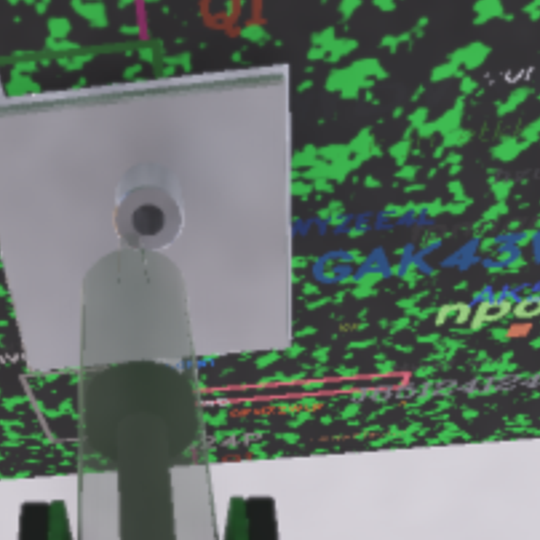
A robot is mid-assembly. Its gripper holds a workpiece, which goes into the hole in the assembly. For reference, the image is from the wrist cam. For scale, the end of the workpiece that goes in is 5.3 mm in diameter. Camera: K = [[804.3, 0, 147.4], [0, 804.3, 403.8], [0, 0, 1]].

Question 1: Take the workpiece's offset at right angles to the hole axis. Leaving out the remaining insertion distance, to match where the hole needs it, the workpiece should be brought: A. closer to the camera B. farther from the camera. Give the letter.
A

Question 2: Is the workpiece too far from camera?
Yes

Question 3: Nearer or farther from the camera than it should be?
farther

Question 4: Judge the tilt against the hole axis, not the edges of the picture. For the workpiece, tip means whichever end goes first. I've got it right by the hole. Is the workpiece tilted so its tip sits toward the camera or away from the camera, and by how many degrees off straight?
Tip toward the camera, 10°

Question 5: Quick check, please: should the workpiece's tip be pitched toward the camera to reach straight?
No

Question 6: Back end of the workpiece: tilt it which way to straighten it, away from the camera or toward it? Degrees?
Toward the camera, 10°

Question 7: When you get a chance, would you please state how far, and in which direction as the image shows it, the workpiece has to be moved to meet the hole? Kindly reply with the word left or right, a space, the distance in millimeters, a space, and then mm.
right 3 mm

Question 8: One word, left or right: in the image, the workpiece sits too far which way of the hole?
left

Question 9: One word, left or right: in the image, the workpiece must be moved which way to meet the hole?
right

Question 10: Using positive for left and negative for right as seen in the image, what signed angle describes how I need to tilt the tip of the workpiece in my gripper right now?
-4°

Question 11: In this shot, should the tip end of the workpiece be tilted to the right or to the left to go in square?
It should be tilted to the right.

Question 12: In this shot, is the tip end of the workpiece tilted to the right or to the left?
It's tilted to the left.
